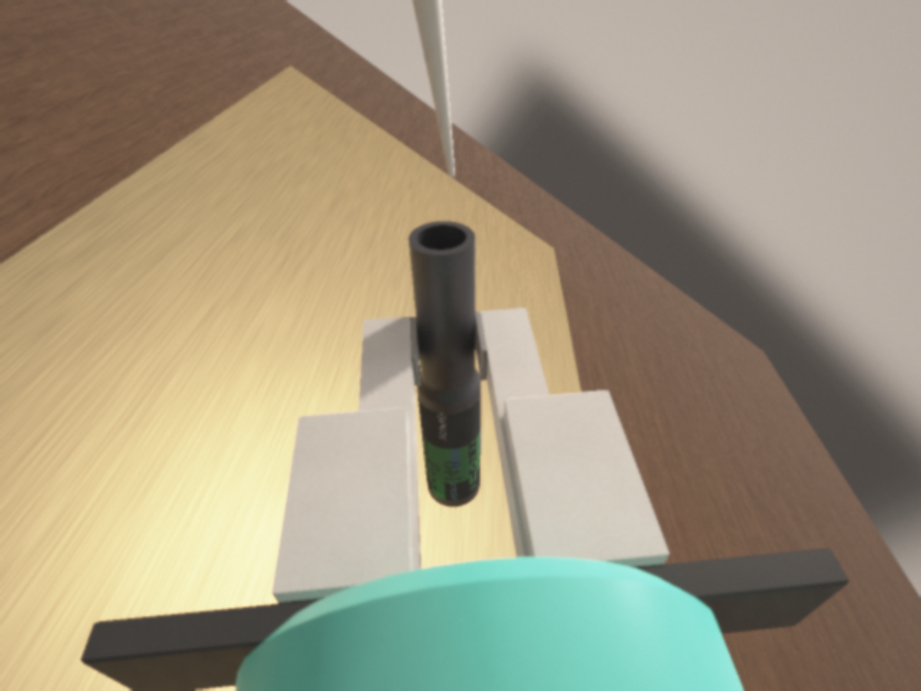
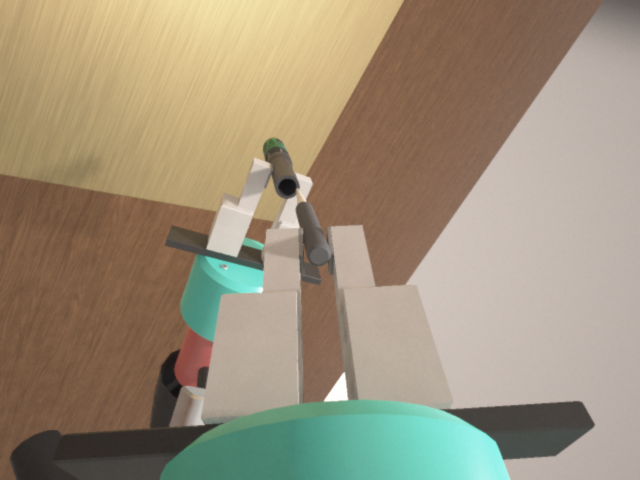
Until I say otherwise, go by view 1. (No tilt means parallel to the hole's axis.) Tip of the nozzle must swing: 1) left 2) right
1
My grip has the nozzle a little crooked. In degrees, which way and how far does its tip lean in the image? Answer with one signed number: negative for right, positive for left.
-6°
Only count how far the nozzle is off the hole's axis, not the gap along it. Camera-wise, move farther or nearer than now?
Nearer
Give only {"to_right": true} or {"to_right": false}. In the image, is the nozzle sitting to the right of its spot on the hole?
{"to_right": true}
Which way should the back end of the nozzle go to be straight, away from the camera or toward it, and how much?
Toward the camera, 5 degrees.
